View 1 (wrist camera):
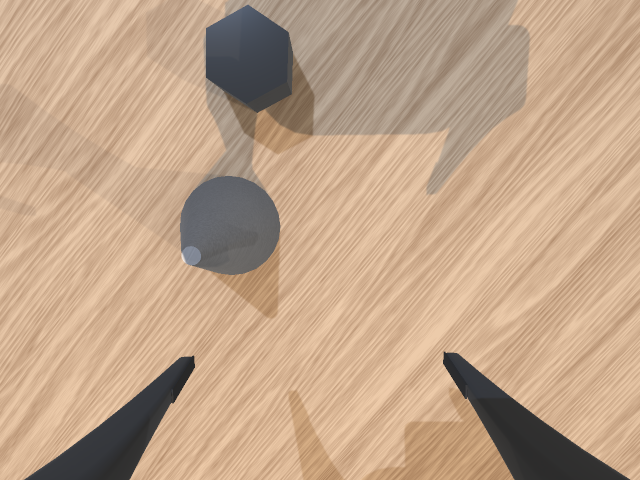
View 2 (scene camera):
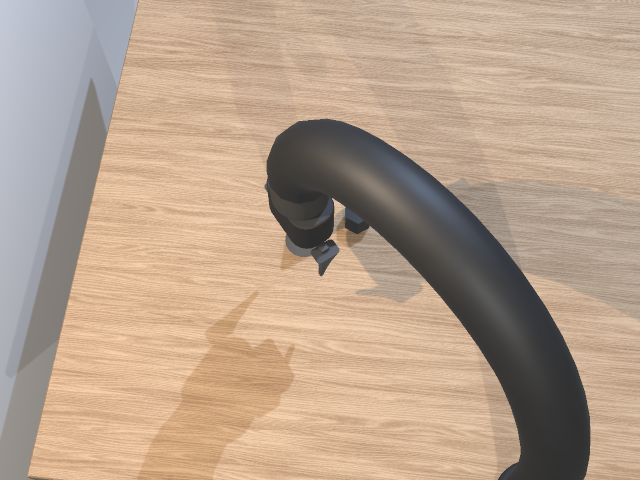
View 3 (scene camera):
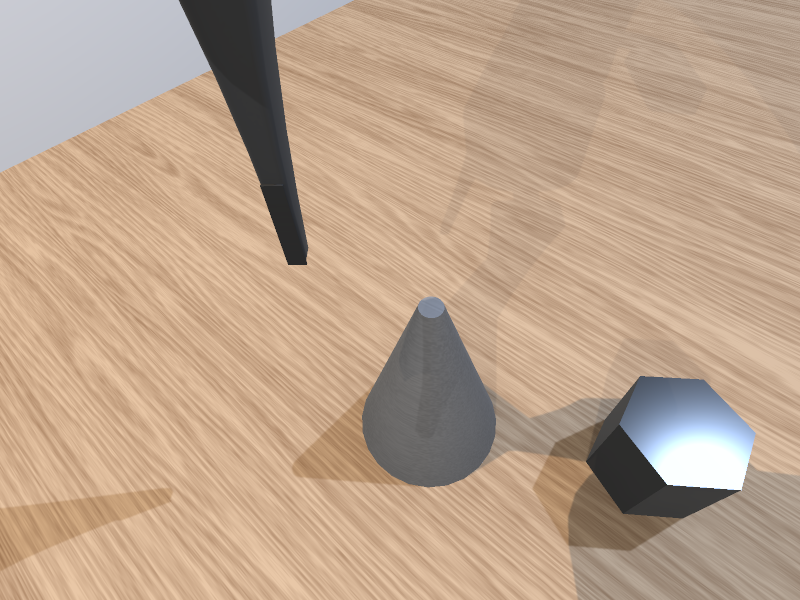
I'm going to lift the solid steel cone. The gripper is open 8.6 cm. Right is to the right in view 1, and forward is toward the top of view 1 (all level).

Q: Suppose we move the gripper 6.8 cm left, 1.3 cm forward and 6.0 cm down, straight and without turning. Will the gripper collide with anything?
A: No
